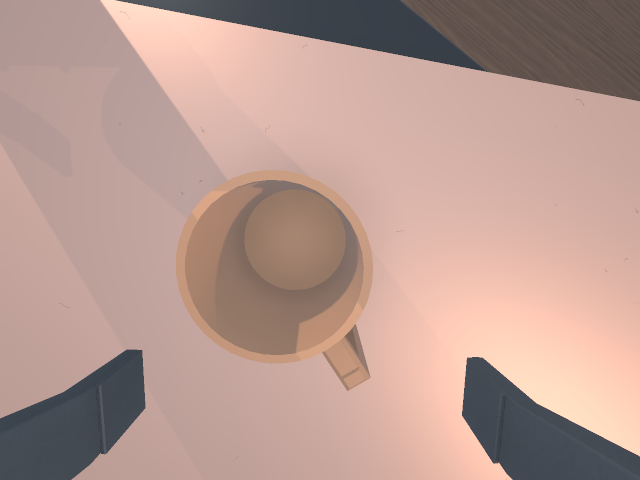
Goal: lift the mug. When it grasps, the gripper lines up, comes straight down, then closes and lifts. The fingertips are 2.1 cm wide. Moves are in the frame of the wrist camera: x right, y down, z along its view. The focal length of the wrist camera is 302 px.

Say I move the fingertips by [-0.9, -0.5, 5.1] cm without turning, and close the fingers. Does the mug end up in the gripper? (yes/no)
yes

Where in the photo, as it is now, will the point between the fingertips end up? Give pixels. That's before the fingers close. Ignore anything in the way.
[291, 325]

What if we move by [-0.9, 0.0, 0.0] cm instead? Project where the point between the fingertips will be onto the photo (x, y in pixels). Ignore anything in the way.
[277, 382]

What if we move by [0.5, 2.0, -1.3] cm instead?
[319, 469]

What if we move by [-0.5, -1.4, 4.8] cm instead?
[299, 309]
